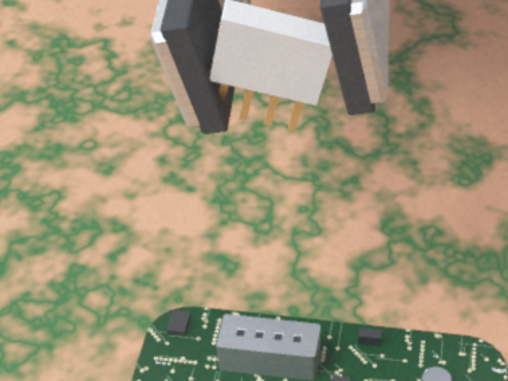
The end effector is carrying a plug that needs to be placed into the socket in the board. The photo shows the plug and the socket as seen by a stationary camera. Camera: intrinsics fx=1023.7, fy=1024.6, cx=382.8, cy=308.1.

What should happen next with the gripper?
Swing the plug's top 13.6° left and 2.6° farther from the camera, pivoting on its bottom. Turn it 4.9° clockwise, as seen from its top. Move the plug 3.6 mm farther from the camera. Then push it straight in.

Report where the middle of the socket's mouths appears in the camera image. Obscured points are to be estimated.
(268, 335)

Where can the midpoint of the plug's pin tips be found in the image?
(255, 119)

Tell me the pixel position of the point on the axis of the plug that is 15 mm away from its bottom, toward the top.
(269, 63)

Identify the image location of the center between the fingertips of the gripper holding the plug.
(271, 72)

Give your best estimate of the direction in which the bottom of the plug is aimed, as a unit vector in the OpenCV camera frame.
[-0.28, 0.59, 0.76]

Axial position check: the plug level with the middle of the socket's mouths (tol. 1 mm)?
No

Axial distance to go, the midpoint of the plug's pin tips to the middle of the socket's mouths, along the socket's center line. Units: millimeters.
77.8 mm

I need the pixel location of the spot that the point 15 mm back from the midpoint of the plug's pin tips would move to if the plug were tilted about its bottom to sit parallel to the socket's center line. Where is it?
(251, 60)

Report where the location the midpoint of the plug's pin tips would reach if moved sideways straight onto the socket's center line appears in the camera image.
(252, 108)

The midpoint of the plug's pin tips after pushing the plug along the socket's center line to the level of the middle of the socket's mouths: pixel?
(271, 346)
